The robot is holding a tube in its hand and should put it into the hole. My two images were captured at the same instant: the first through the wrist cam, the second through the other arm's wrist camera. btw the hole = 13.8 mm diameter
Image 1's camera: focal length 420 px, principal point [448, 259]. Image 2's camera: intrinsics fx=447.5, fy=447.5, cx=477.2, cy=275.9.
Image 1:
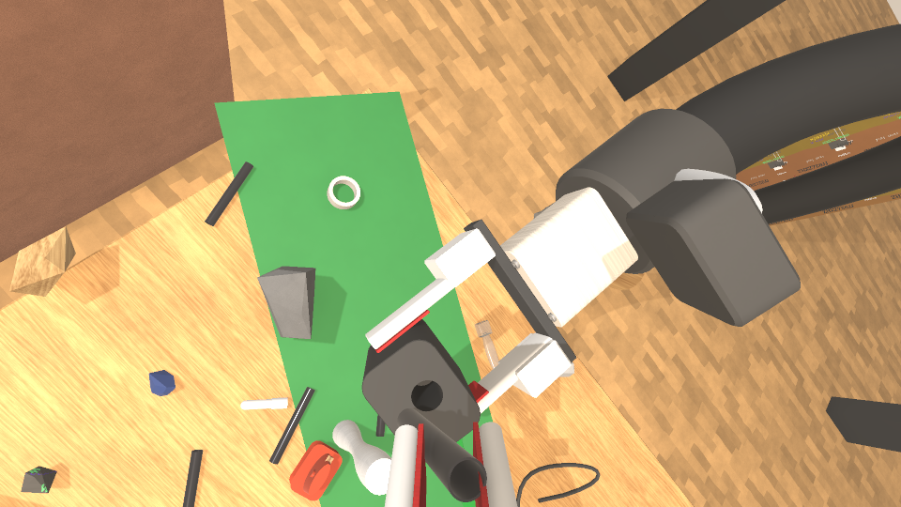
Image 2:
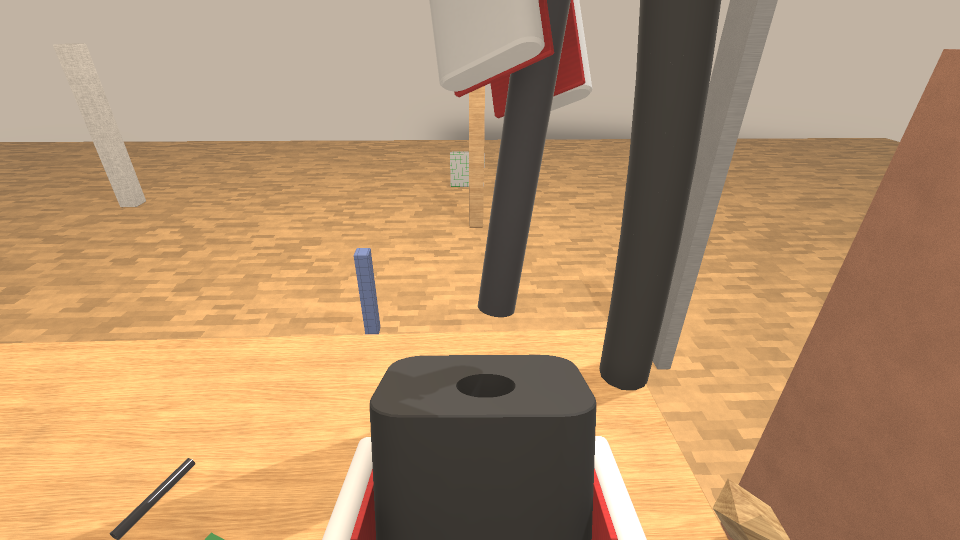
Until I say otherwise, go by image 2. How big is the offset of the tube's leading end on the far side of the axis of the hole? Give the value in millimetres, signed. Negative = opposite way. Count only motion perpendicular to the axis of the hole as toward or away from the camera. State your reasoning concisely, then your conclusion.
Image 2: tip at [496, 307], hole at [485, 385]
Image 1: tip at [408, 420], hole at [427, 395]
Let g be the gap along the axis, d the offset away from image 2's camera, and s the offset to the right in image 2
s ≈ 2.6 mm
In image 2 it looks 18.4 mm out along the axis: 0.92 g + 0.39 d - 0.01 s = 18.4
In image 1 it looks -9.0 mm across the axis (right is positive): -0.92 d - 0.38 s = -9.0
Solving: g = 16.3 mm, d = 8.7 mm
Final answer: +8.7
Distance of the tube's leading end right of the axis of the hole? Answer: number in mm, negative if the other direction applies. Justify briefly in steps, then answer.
Tip at [496, 307], hole at [485, 385]
Gap along the axis ≈ 16.3 mm
Pushed straight in, it lands at [496, 371]
Its miss has a component of 10.6 px right
Scale that way ≈ 4.14 px/mm
Offset = 10.6 / 4.14 = 2.6 mm
Final answer: +2.6
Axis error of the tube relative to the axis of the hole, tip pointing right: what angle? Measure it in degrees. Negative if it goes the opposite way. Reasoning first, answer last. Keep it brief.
Tip at [496, 307]
50 mm back along its center line: [531, 88]
If it were straight, that would be at [495, 93]
The difference has a component of 32.7 px right
At about 4.69 px/mm, that's 32.7 / 4.69 = 7.0 mm
Its back end leans asin(7.0 / 50) = 8° that way, so its tip points left
Final answer: -8
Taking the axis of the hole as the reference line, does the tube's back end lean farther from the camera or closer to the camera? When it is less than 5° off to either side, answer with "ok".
closer
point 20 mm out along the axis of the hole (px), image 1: [431, 416]
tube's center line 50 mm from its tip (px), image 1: [440, 452]
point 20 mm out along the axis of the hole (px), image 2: [485, 300]
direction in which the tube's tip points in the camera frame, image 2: [-0.12, 0.90, 0.41]
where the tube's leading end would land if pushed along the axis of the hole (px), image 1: [407, 403]
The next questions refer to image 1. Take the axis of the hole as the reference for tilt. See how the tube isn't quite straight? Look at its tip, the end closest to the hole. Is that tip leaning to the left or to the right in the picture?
Left
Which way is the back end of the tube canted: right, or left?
It's canted right.
